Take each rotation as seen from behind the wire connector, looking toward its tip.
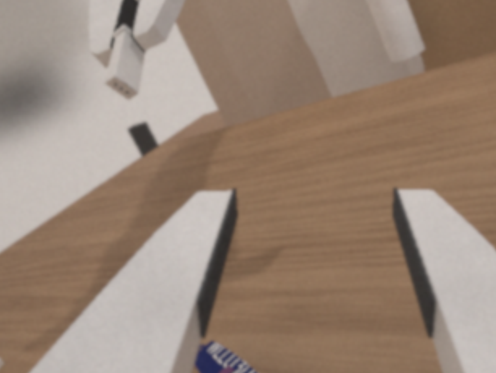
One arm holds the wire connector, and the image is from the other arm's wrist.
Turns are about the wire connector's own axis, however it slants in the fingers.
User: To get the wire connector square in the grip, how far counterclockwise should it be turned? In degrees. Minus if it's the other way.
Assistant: 14
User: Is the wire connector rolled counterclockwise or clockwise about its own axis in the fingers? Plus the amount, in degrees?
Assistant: Clockwise, 14°
